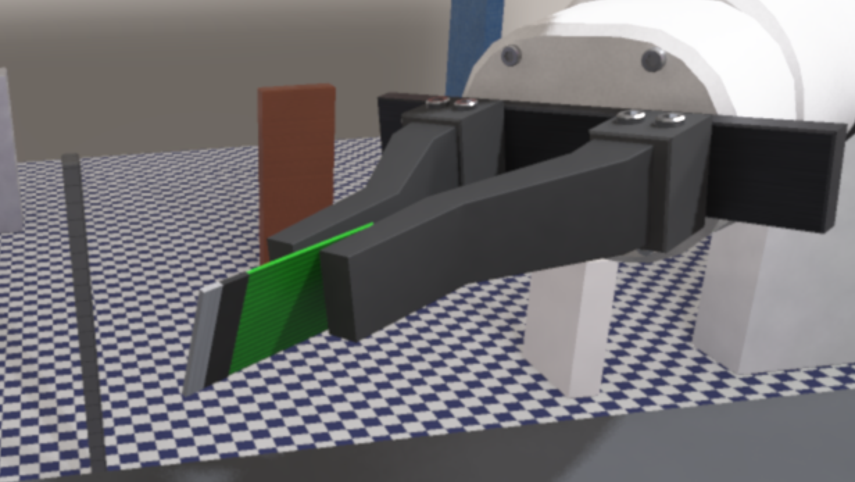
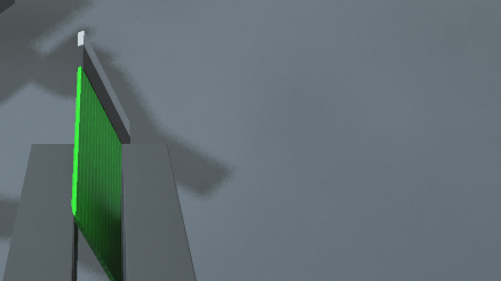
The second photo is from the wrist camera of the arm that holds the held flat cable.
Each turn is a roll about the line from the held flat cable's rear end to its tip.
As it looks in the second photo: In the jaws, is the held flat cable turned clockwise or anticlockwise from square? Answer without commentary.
anticlockwise

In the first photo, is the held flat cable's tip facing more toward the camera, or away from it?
toward

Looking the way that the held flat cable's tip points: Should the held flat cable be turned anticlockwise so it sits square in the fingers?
no

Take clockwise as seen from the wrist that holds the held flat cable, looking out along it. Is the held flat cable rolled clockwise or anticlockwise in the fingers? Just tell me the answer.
anticlockwise

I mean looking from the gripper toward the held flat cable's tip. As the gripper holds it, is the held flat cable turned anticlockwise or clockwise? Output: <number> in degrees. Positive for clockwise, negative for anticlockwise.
-22
